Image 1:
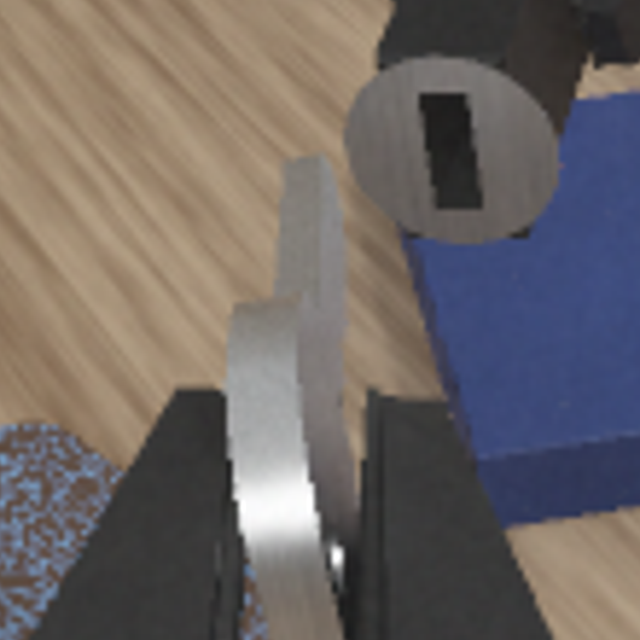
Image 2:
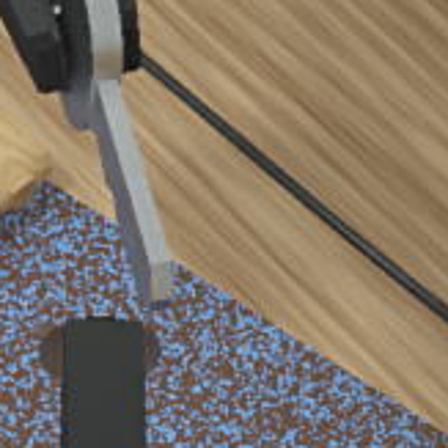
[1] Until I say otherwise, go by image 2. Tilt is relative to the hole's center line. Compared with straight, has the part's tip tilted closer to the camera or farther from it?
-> Farther from the camera.
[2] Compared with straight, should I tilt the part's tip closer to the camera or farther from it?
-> Closer to the camera.
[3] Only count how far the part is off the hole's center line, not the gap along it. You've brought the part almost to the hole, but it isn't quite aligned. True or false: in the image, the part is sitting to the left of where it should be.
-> False
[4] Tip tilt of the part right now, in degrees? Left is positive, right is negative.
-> -13°
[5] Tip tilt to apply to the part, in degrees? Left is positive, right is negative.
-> +13°
